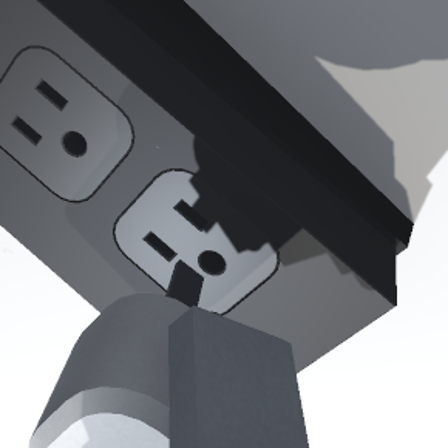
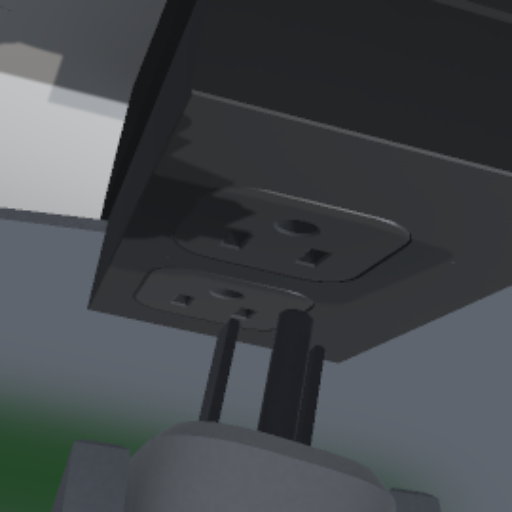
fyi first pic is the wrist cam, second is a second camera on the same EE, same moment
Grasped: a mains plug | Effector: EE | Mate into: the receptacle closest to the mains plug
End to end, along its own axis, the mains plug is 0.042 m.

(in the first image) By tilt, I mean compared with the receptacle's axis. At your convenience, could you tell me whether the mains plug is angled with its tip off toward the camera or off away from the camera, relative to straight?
Away
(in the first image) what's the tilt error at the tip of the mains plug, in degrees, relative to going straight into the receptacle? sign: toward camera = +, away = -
-3°
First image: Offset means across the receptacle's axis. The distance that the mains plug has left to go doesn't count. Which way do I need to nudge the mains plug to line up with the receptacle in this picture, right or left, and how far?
Left, 5 mm
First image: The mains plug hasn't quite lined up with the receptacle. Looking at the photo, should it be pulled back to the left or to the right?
It should be pulled back to the left.
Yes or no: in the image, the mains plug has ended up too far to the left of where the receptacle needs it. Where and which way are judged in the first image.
No
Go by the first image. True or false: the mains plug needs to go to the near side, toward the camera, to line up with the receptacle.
True
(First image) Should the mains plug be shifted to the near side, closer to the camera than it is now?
Yes
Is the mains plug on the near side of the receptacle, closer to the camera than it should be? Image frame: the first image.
No
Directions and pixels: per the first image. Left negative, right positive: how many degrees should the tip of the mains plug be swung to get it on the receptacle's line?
7°
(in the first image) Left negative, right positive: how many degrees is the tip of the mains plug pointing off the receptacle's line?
-7°
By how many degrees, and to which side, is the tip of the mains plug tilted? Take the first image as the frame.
7° to the left
